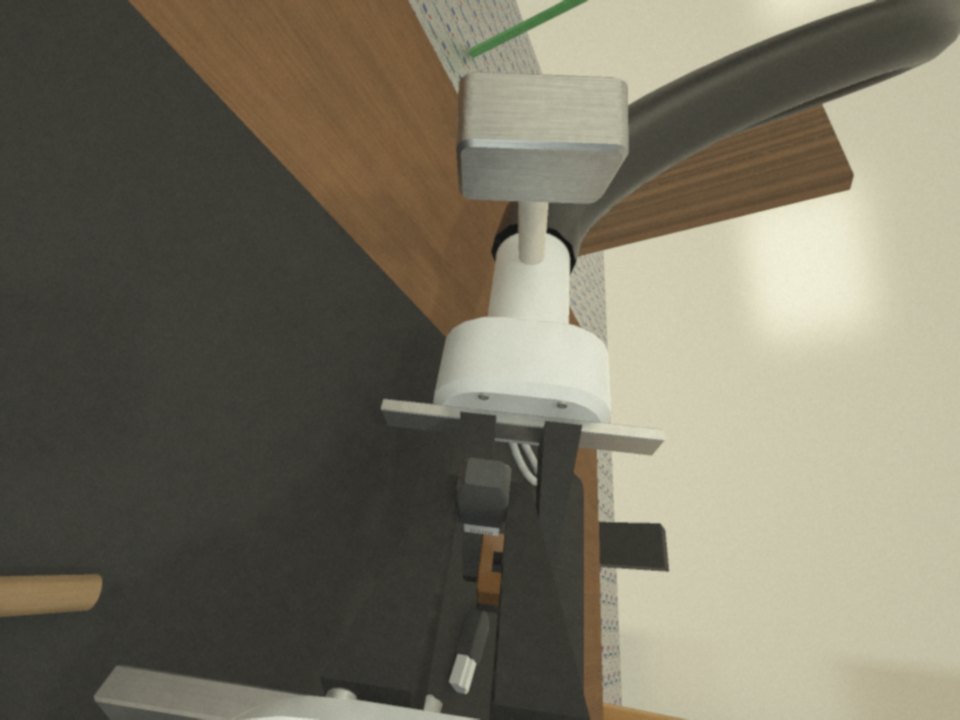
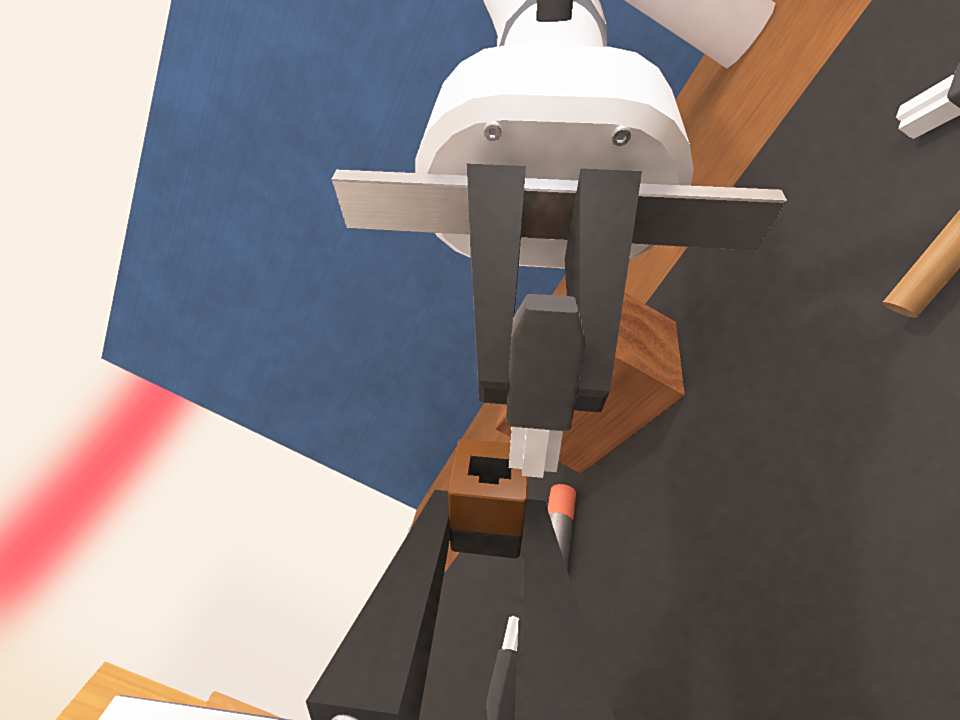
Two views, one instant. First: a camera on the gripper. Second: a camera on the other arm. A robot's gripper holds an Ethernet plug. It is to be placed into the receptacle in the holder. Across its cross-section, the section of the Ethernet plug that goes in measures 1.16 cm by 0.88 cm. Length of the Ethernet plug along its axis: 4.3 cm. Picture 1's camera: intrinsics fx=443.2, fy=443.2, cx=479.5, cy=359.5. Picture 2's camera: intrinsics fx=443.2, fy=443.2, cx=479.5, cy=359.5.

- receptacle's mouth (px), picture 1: (509, 563)
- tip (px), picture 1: (482, 524)
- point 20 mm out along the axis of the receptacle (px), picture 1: (513, 543)
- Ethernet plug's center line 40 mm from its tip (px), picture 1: (484, 477)
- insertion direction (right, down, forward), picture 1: [-0.01, 0.67, 0.75]
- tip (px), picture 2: (532, 461)
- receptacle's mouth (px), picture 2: (490, 467)
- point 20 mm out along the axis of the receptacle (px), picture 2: (492, 414)
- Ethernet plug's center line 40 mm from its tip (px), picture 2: (549, 317)
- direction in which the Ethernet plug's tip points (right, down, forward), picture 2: [-0.02, 0.85, 0.53]
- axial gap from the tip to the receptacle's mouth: 13 mm
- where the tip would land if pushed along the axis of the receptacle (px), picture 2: (528, 493)
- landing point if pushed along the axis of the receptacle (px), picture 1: (481, 537)
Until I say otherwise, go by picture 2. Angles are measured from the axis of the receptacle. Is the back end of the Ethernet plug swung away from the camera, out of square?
Yes
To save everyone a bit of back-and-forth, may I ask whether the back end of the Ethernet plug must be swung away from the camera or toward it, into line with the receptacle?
Toward
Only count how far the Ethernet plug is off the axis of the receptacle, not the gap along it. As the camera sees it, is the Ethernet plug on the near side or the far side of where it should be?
the near side
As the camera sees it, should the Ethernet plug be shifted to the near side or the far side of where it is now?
the far side
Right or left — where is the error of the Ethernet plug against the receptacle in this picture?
Right
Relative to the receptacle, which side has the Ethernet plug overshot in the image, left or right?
Right
